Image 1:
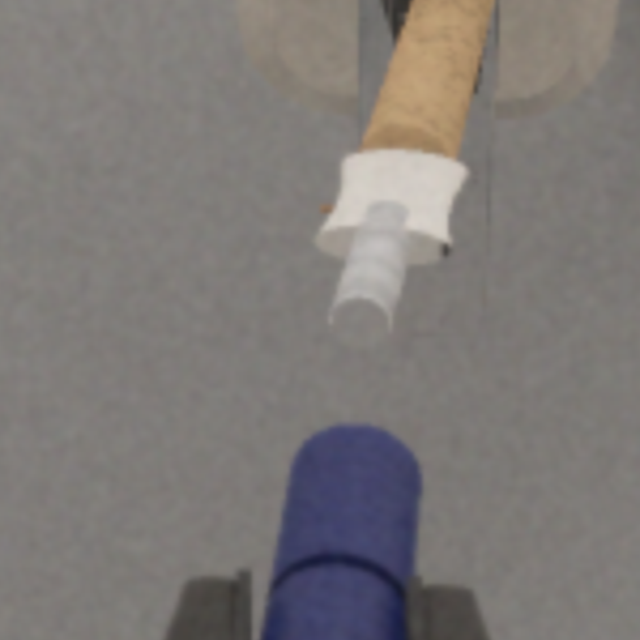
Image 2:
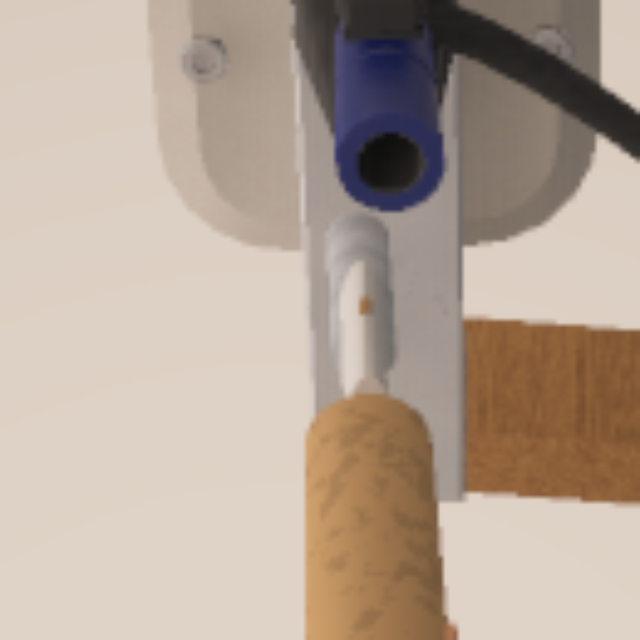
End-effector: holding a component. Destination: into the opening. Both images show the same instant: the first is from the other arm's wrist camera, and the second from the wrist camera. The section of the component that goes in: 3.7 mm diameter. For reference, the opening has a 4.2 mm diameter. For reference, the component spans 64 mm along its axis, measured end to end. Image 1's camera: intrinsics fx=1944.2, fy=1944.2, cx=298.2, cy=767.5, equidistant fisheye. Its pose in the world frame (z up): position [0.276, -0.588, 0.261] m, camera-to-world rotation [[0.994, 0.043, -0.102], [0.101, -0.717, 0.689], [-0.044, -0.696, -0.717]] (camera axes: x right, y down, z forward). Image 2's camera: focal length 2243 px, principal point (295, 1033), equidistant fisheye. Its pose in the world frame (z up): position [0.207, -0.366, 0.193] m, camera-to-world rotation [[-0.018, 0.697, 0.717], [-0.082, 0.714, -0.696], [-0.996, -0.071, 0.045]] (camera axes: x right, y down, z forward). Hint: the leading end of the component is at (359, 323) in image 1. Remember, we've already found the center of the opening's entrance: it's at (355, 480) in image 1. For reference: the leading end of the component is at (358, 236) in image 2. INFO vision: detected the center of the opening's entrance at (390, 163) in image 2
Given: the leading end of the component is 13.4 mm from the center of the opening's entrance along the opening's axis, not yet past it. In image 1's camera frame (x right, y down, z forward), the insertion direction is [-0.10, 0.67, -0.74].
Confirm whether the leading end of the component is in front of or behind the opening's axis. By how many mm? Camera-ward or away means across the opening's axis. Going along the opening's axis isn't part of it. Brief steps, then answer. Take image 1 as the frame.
Image 1: tip at (359, 323), opening at (355, 480)
Image 2: tip at (358, 236), opening at (390, 163)
Let g be the gap along the axis, d the offset away from image 1's camera, and s the offset to the right in image 1
s ≈ -1.0 mm
In image 1 it looks 9.3 mm out along the axis: 0.56 g - 0.83 d - 0.01 s = 9.3
In image 2 it looks -2.2 mm across the axis (right is positive): 1.0 d + 0.04 s = -2.2
Solving: g = 13.4 mm, d = -2.2 mm
Answer: in front, 2.2 mm
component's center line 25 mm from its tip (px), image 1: (407, 158)
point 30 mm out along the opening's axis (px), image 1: (387, 235)
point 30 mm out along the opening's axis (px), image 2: (403, 375)
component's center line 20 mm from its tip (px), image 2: (366, 413)
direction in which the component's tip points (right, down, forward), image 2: [0.00, -0.76, 0.66]
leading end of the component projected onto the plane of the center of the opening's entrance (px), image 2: (355, 152)
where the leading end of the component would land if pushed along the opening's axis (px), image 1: (342, 443)
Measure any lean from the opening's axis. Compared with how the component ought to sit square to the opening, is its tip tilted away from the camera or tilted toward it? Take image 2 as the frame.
Toward it
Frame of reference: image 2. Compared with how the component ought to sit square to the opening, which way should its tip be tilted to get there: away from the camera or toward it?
Away from the camera
